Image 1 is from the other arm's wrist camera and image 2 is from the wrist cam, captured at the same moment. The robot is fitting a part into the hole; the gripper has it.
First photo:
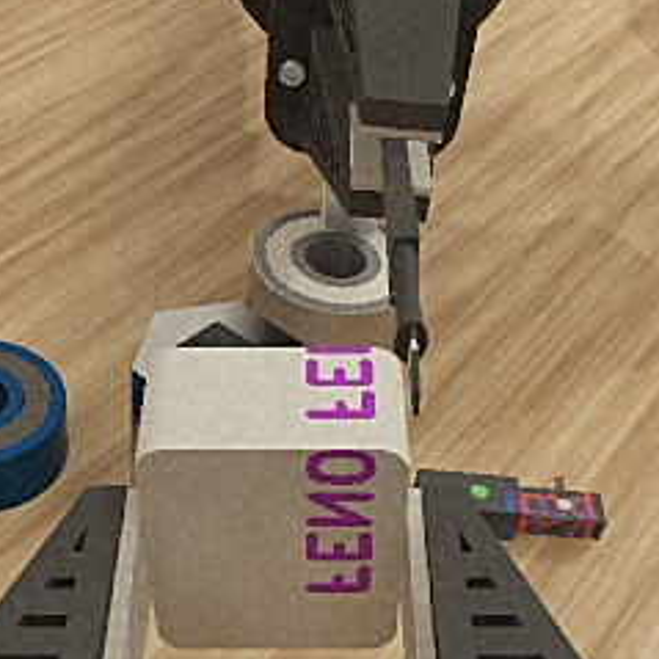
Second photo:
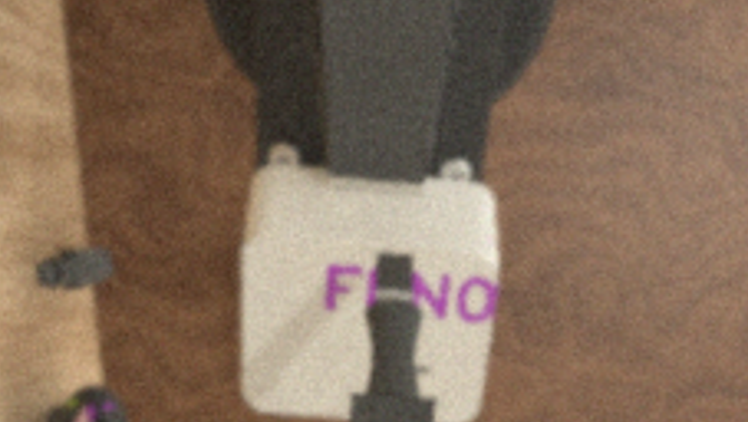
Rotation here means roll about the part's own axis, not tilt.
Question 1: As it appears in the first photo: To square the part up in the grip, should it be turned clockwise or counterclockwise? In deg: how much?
4.5° clockwise

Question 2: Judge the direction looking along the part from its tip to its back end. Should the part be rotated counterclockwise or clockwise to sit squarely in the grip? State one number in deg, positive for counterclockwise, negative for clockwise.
-4.5
